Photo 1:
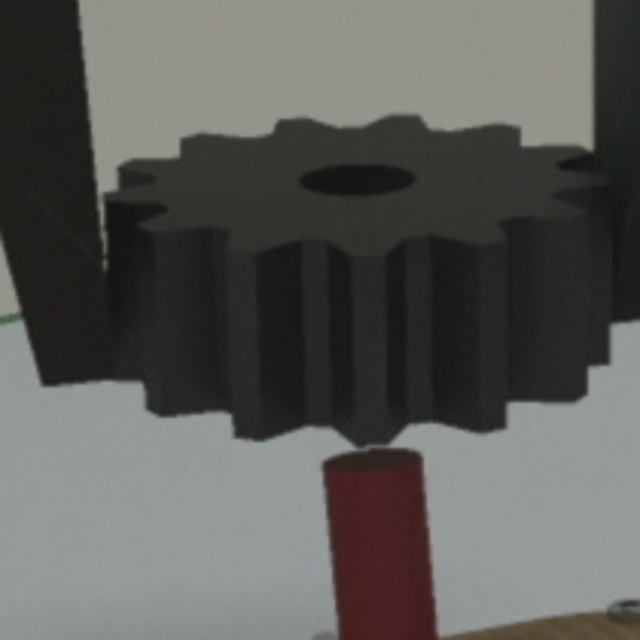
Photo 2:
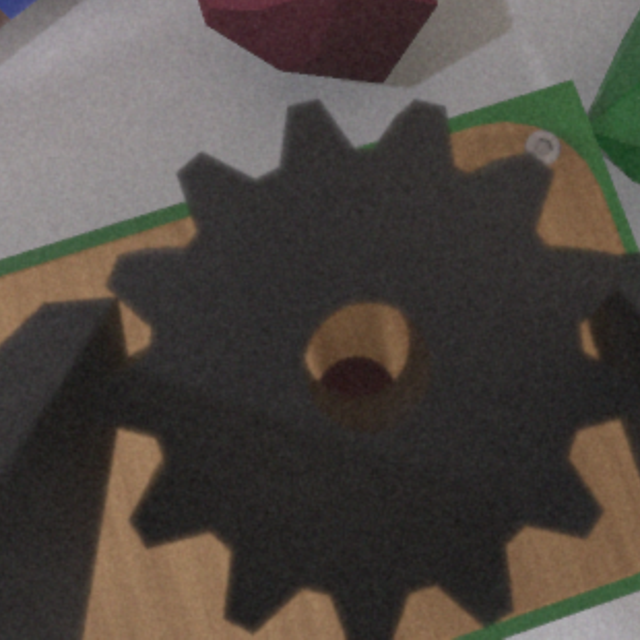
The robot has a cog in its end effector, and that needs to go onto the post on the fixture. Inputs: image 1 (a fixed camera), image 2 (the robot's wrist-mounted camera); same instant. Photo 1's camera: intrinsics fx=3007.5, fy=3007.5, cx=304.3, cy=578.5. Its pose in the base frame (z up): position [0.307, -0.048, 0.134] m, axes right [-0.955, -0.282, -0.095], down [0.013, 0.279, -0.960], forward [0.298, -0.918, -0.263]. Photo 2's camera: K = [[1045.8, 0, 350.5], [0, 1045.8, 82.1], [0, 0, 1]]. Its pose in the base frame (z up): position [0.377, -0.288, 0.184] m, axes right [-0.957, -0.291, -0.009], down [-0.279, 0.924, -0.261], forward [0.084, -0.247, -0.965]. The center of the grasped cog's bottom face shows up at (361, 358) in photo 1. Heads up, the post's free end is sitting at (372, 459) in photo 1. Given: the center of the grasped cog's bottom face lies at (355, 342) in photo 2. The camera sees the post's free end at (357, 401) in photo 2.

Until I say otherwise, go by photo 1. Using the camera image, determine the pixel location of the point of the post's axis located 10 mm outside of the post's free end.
(361, 342)
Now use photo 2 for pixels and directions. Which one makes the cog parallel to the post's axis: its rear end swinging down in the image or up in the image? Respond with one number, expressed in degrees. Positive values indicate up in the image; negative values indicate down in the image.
8.2
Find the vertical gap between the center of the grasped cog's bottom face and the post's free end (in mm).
7.6 mm
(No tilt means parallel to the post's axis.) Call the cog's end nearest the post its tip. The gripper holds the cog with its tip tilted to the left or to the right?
The tip is tilted to the left.
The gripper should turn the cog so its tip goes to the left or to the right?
So the tip goes to the right.
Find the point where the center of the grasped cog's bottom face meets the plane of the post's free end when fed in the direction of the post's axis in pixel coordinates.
(356, 343)
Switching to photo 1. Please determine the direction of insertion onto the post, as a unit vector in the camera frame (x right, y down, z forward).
[0.10, 0.96, 0.26]
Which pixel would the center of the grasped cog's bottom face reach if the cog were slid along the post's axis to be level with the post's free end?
(369, 445)
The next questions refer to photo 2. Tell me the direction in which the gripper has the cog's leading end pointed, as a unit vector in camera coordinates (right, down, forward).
[-0.06, 0.12, 0.99]
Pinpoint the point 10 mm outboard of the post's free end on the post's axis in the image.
(356, 405)
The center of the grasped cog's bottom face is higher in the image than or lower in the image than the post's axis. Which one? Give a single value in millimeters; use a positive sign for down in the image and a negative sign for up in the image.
-5.5
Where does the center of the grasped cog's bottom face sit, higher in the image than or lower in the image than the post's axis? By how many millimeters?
Higher, 5.5 mm
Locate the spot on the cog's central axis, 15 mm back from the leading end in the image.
(367, 366)
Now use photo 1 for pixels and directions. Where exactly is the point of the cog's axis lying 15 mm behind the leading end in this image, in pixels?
(357, 187)
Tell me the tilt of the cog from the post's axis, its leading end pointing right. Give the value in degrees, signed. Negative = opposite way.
-3.8
